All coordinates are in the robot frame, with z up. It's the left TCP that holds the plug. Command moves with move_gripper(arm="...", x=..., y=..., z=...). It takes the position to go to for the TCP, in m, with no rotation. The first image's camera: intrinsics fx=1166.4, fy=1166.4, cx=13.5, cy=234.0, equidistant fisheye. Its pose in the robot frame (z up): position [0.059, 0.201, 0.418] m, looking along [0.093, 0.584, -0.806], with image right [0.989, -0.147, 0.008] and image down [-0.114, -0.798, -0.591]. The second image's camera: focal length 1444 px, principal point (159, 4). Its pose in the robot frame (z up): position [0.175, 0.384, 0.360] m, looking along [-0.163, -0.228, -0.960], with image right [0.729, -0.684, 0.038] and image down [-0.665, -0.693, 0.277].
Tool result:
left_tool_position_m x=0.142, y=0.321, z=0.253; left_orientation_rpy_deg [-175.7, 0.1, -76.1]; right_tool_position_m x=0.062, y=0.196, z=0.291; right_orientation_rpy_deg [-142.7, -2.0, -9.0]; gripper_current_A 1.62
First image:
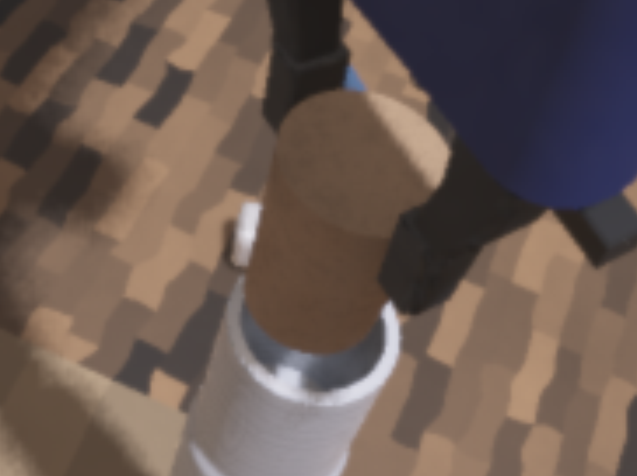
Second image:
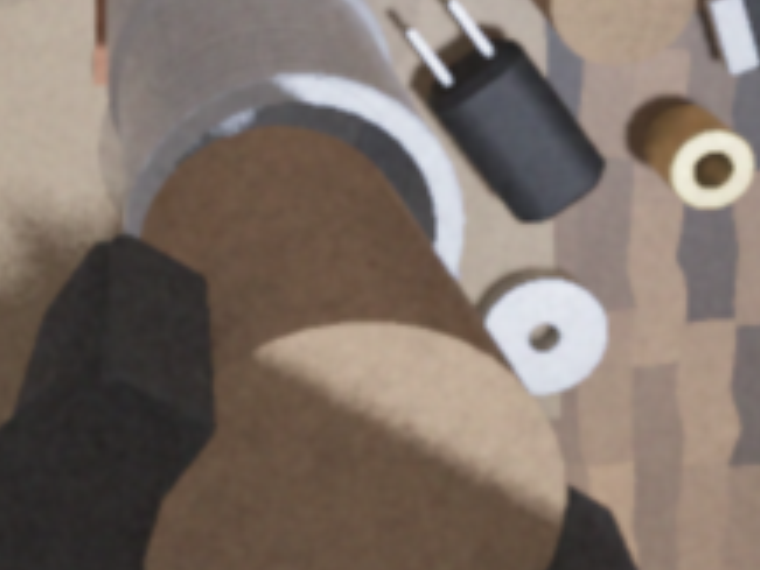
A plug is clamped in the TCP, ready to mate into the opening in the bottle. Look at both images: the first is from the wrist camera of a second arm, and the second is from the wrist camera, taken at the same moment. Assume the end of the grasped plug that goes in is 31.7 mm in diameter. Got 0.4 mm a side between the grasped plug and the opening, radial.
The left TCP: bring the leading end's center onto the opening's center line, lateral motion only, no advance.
move_gripper(arm="left", x=0.143, y=0.318, z=0.253)

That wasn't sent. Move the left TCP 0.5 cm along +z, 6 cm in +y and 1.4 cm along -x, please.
move_gripper(arm="left", x=0.128, y=0.381, z=0.258)

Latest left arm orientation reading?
[-175.7, 0.1, -76.1]
